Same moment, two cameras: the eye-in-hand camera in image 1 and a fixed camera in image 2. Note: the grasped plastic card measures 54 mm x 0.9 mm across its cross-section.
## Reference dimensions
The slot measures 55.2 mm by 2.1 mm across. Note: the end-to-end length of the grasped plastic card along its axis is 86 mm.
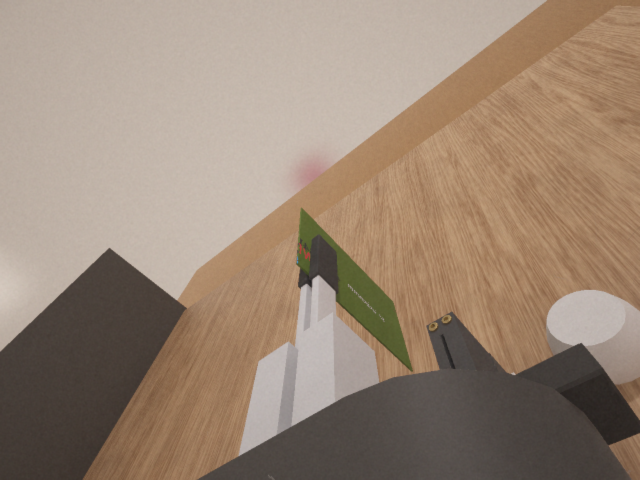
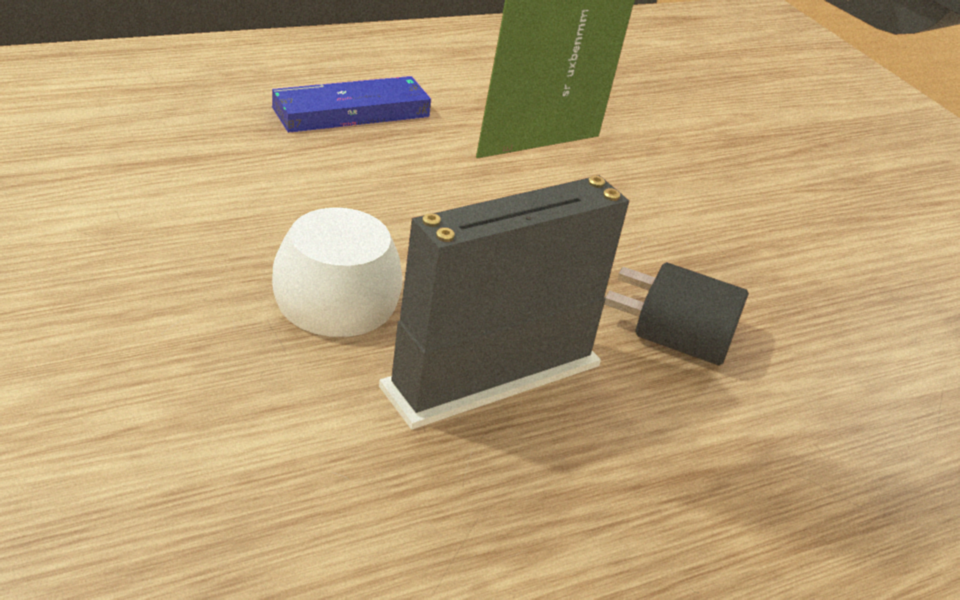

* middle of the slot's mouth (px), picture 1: x=453, y=368
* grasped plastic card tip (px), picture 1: x=401, y=333
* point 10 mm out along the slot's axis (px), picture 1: x=444, y=359
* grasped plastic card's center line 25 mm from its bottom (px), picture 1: x=375, y=307
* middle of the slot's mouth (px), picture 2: x=522, y=212
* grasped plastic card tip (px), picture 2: x=539, y=147
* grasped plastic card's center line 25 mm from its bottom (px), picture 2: x=554, y=81
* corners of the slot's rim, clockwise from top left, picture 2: x=459, y=226, x=578, y=197, x=581, y=200, x=462, y=229
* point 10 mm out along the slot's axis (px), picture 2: x=526, y=190
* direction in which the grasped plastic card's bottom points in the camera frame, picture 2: [-0.17, 0.80, 0.58]
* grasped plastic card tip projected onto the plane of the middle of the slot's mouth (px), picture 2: x=523, y=230
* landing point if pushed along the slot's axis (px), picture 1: x=435, y=367

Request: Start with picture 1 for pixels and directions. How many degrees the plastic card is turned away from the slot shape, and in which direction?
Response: 2° counterclockwise

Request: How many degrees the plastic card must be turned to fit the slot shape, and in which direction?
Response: 2° clockwise

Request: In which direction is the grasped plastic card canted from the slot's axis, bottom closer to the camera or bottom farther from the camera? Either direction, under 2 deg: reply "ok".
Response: farther

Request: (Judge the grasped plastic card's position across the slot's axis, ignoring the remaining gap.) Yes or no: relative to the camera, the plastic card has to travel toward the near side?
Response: Yes

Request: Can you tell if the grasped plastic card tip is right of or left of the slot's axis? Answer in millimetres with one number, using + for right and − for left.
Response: -7

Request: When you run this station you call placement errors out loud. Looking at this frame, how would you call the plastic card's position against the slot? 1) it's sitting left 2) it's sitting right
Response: 1
